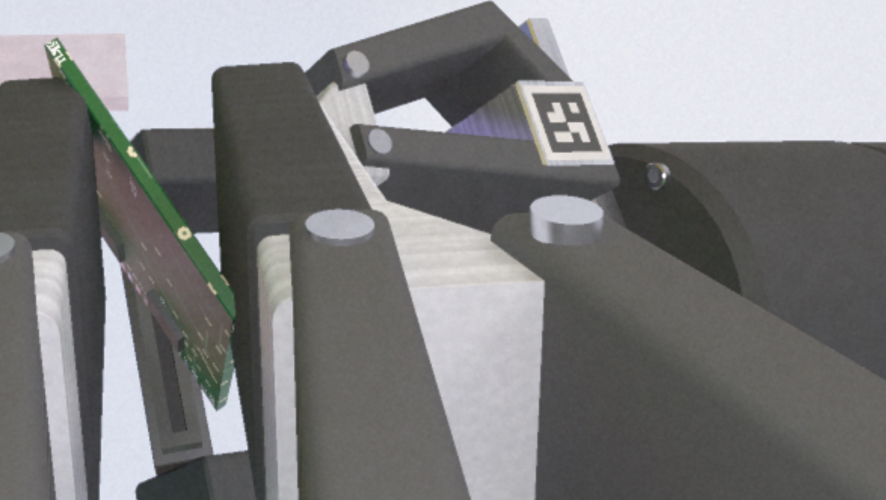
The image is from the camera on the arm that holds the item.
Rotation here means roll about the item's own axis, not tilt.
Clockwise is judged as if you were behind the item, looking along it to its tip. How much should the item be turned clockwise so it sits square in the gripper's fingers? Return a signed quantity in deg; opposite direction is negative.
30
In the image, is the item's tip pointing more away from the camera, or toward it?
away
